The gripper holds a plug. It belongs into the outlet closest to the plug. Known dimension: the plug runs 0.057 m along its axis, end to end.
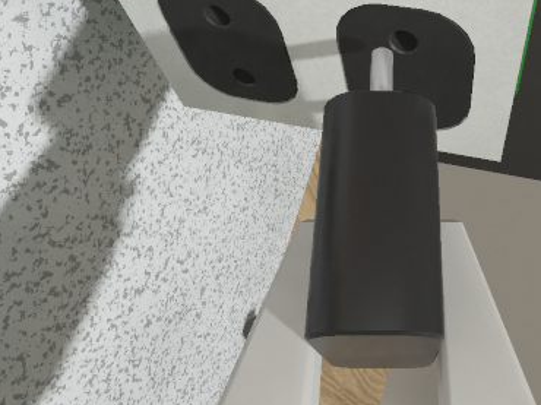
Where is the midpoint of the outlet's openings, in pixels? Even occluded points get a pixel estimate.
[405, 75]

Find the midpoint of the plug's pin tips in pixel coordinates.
[383, 81]

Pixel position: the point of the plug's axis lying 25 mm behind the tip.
[381, 184]

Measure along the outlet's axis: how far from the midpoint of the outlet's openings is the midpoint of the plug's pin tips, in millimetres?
2.5 mm

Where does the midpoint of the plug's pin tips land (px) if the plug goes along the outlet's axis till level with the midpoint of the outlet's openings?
[386, 73]

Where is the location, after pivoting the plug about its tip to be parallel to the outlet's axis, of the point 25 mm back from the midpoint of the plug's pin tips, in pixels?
[349, 174]

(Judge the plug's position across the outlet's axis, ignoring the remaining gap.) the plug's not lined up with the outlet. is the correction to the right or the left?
to the right

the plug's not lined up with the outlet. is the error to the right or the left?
to the left

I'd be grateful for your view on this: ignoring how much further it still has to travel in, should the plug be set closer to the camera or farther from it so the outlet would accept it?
closer

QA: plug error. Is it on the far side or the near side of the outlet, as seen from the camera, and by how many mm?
Far side, 1.6 mm

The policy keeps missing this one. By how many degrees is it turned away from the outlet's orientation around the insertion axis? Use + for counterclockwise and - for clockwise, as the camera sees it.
-4°

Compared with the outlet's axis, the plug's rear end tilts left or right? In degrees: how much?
15 degrees right

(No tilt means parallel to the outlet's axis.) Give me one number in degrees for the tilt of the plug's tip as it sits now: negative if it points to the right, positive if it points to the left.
+15°

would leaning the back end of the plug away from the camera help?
no
